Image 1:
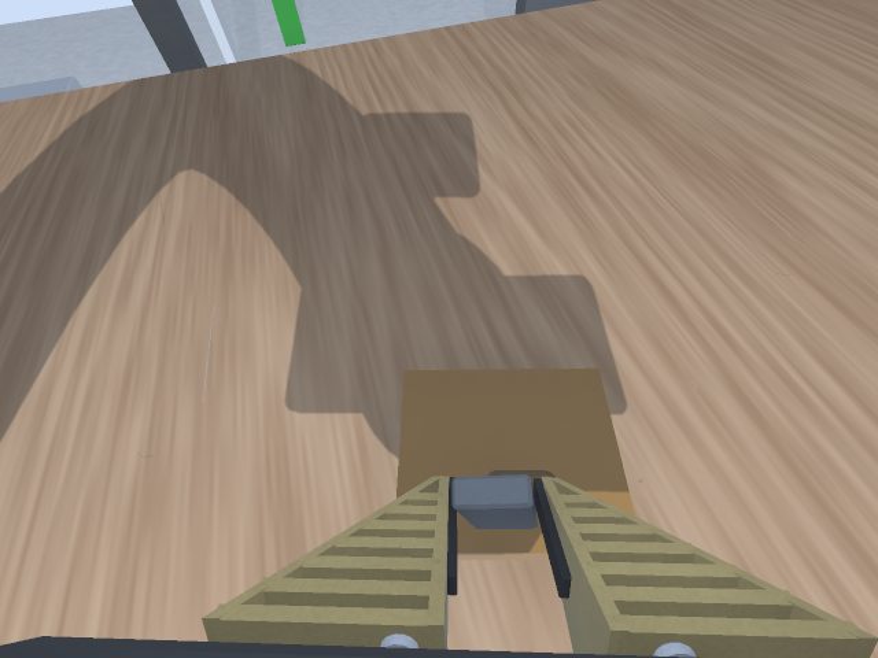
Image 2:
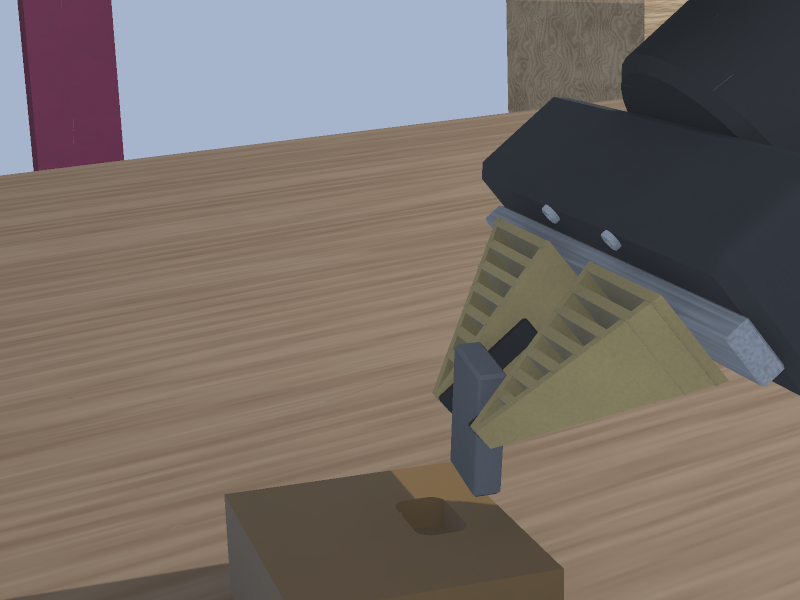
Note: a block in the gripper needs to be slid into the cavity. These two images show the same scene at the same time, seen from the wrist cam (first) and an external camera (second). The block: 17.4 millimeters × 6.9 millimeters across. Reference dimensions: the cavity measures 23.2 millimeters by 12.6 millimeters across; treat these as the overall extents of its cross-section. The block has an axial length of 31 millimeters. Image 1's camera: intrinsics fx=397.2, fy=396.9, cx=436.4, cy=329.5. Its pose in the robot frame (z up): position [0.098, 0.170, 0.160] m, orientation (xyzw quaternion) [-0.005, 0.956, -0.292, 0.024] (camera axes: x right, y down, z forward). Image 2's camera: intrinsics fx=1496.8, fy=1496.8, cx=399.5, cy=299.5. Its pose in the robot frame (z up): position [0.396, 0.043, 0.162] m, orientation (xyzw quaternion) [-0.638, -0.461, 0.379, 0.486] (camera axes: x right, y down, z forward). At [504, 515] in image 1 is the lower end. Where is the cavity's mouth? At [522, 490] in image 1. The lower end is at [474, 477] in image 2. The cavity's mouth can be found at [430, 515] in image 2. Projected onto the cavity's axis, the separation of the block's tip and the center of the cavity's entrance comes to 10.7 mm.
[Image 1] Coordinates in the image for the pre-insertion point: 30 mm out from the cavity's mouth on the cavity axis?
[538, 464]
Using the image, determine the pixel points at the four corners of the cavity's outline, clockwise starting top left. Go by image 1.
[484, 470], [556, 470], [562, 512], [486, 512]
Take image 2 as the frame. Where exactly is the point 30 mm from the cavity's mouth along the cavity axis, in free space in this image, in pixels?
[426, 395]
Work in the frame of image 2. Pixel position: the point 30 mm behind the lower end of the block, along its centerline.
[480, 363]
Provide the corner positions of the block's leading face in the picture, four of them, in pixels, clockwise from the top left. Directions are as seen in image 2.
[453, 462], [474, 459], [497, 493], [475, 496]
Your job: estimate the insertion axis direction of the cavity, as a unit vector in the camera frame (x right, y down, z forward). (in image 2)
[0.04, 0.97, 0.24]
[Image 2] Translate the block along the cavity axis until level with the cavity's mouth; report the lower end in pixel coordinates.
[475, 520]
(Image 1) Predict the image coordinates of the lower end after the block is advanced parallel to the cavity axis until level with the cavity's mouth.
[501, 521]
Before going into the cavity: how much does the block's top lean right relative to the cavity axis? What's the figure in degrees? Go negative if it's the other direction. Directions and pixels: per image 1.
-11
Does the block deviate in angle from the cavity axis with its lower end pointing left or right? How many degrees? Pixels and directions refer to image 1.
Right, 11°
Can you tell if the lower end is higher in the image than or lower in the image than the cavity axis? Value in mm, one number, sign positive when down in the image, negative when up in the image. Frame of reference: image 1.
9
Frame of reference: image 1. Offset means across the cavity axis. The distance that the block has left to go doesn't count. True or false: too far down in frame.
True
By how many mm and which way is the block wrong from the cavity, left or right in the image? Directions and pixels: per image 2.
11 mm right
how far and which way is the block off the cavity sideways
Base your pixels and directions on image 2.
11 mm right
